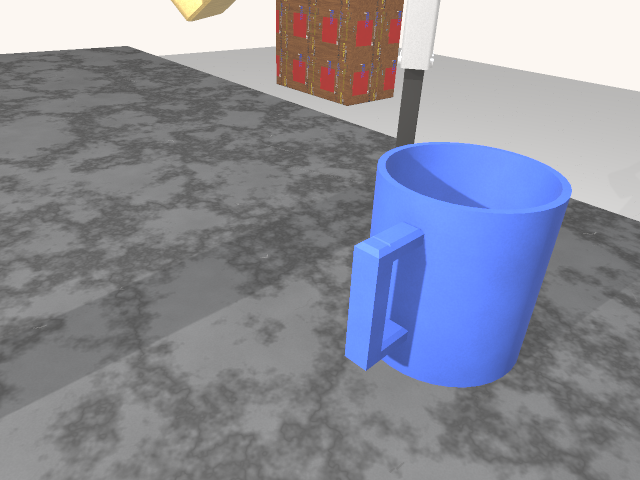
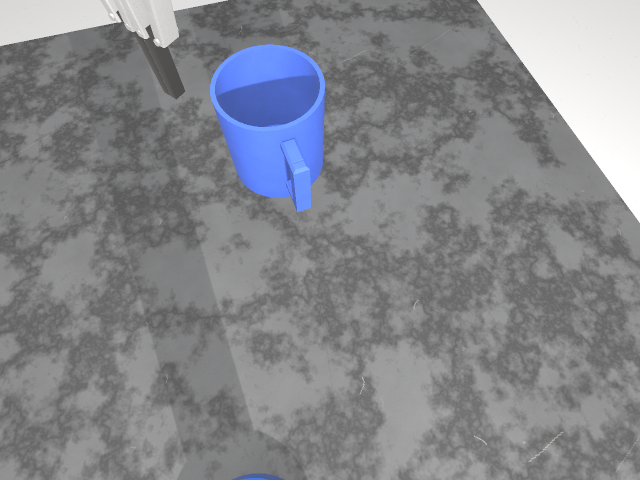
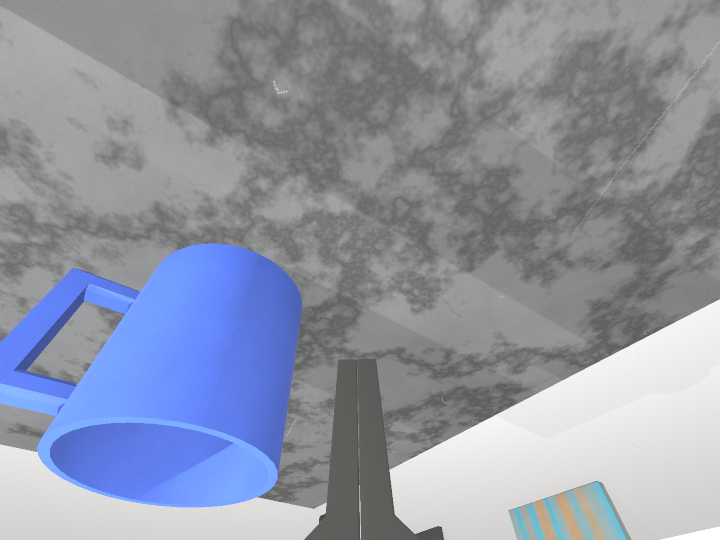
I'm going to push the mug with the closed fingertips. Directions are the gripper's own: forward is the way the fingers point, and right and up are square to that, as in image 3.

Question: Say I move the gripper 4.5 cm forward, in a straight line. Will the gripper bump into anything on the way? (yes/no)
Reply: no

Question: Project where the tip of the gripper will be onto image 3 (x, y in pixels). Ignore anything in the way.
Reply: (355, 284)
